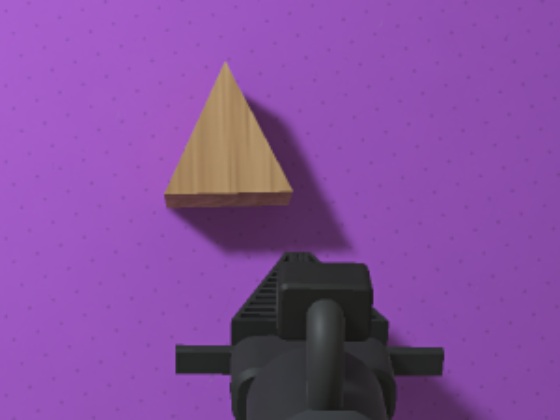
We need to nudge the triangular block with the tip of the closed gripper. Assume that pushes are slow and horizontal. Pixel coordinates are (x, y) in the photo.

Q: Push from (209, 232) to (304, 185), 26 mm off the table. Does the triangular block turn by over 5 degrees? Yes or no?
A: Yes
